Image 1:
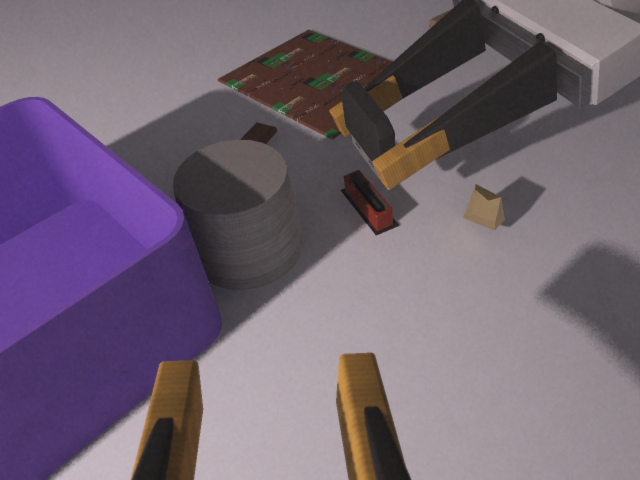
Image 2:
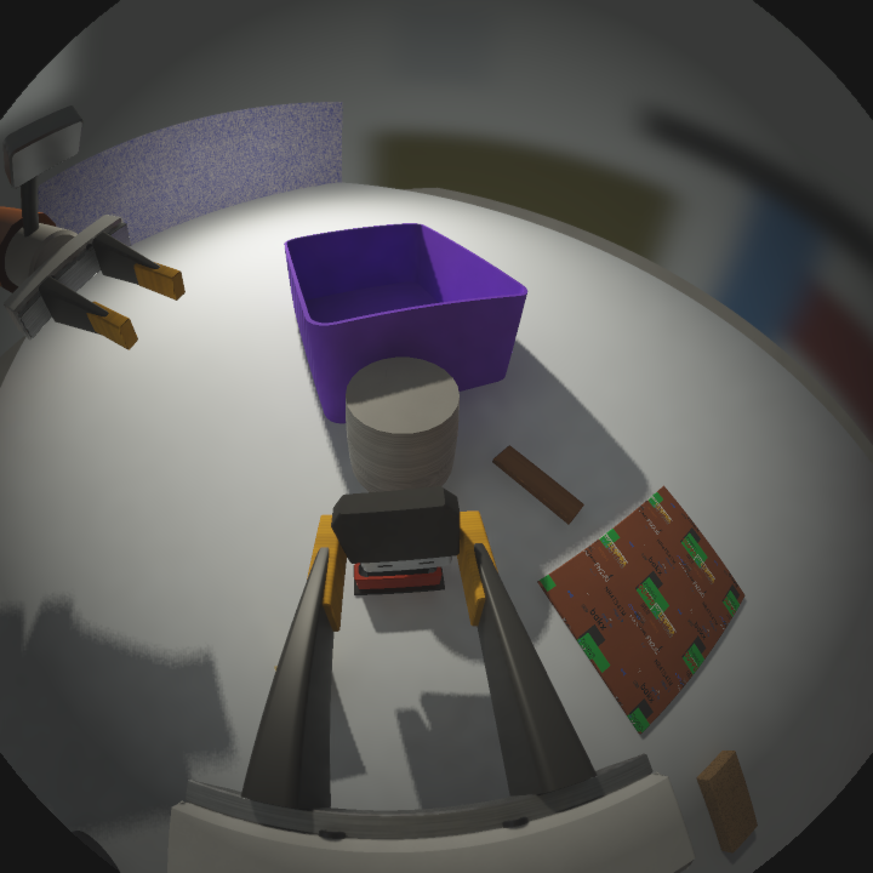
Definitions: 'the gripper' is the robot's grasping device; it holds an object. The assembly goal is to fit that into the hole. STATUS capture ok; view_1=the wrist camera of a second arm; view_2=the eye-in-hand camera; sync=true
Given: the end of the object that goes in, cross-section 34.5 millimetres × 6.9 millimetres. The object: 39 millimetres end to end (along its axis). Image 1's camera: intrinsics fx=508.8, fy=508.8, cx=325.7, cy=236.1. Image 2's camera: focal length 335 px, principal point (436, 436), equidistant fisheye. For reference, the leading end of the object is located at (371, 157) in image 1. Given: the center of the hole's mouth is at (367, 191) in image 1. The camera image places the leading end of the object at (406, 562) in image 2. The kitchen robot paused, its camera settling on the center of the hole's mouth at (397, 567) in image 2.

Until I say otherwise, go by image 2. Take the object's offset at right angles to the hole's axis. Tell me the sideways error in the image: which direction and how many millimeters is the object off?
Right, 3.8 mm
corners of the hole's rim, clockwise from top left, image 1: (346, 176), (357, 171), (389, 208), (377, 213)
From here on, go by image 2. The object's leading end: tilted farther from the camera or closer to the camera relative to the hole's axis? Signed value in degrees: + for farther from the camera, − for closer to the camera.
-4
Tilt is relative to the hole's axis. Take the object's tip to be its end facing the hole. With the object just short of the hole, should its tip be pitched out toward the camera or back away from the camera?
Back away from the camera
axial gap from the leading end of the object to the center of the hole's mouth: 19.3 mm
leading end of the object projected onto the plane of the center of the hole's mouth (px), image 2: (407, 579)
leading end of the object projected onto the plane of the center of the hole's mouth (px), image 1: (372, 183)
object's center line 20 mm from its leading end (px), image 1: (368, 131)
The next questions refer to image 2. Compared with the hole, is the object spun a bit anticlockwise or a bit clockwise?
clockwise
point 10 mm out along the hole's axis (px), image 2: (397, 558)
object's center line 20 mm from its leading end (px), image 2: (399, 535)
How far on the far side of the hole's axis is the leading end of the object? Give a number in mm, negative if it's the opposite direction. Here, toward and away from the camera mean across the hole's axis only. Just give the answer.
-5.6
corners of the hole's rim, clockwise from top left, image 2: (358, 562), (436, 557), (438, 572), (358, 577)
